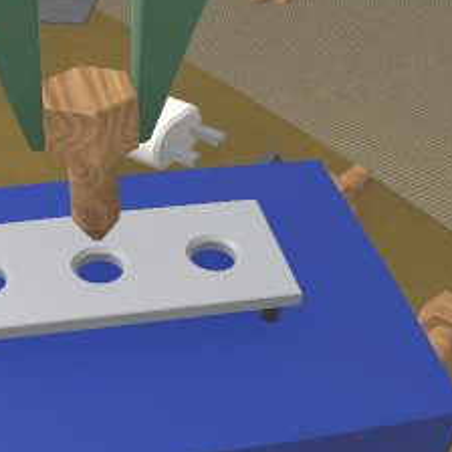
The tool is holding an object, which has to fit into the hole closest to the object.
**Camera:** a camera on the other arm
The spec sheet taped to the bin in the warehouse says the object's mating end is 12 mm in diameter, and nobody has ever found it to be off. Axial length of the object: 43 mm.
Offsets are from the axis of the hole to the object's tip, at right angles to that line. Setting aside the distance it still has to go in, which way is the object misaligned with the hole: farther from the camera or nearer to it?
Farther

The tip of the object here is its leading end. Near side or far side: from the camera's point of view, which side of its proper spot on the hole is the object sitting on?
Far side

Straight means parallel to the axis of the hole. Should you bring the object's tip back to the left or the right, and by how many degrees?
The left, 2.2°

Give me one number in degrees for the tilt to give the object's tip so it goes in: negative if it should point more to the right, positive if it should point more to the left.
+2.2°
